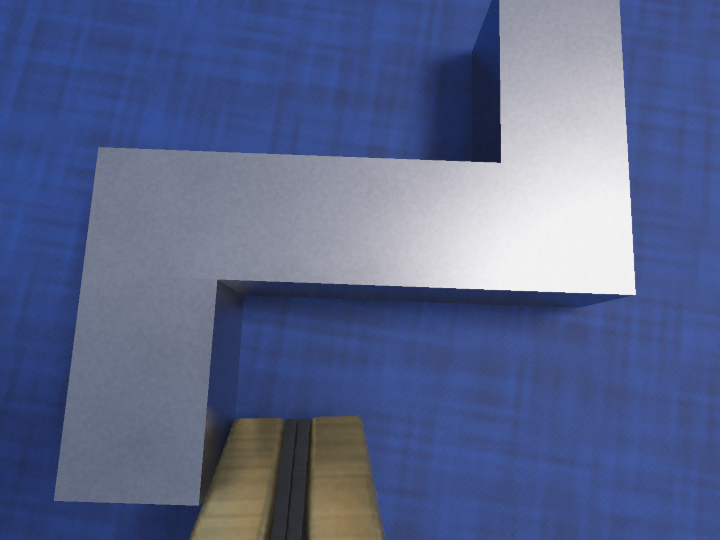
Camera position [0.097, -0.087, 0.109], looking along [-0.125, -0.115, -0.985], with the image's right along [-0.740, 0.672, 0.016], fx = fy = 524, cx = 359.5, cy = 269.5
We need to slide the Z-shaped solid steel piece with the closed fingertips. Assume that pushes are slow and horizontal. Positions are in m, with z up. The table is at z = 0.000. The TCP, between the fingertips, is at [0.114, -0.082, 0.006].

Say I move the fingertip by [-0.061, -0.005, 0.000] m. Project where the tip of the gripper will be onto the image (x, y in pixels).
[506, 215]

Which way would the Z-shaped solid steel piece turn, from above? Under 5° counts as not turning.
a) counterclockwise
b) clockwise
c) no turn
a

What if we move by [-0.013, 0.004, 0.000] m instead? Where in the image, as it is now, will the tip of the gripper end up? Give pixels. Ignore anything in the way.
[365, 413]

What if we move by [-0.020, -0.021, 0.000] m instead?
[309, 291]

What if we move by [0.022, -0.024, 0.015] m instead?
[89, 438]

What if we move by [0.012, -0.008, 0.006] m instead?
[213, 464]
